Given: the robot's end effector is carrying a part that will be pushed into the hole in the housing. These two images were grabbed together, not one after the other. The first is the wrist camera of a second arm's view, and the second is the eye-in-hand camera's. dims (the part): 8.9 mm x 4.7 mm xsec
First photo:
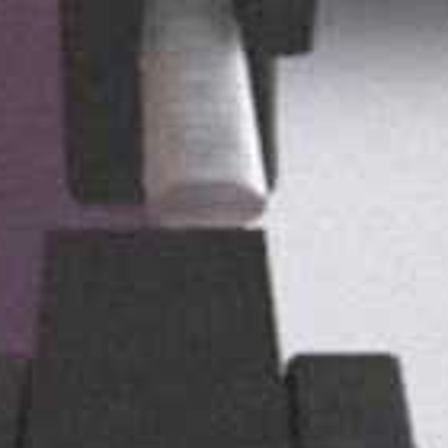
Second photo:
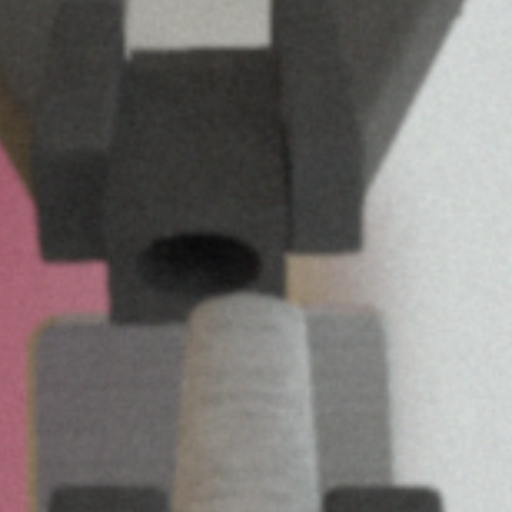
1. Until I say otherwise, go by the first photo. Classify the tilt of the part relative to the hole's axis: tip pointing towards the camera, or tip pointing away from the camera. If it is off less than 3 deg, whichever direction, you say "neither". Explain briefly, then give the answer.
Tip at (207, 207)
30 mm back along its center line: (187, 14)
If it were straight, that would be at (194, 4)
The difference has a component of 9.1 px away from the camera
At about 9.43 px/mm, that's 9.1 / 9.43 = 1.0 mm
Its back end leans asin(1.0 / 30) = 2° that way, so its tip points towards the camera
Answer: neither
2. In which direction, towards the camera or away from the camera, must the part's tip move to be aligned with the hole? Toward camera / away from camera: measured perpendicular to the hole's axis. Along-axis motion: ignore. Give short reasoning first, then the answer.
Tip at (207, 207), hole at (155, 289)
Gap along the axis ≈ 8.0 mm
Pushed straight in, it lands at (212, 279)
Its miss has a component of 7.4 px towards the camera
Scale that way ≈ 11.24 px/mm
Offset = 7.4 / 11.24 = 0.7 mm
Answer: away
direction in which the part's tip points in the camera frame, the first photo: [0.03, 0.46, -0.89]
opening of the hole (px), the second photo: (196, 266)
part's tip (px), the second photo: (246, 322)
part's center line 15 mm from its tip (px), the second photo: (246, 425)
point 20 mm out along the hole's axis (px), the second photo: (193, 398)
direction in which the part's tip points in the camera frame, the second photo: [0.00, -0.32, 0.95]
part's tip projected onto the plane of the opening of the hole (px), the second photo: (244, 274)
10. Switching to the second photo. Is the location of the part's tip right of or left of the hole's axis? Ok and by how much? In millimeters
3.9 mm right
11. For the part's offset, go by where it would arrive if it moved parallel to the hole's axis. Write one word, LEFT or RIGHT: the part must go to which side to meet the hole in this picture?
LEFT
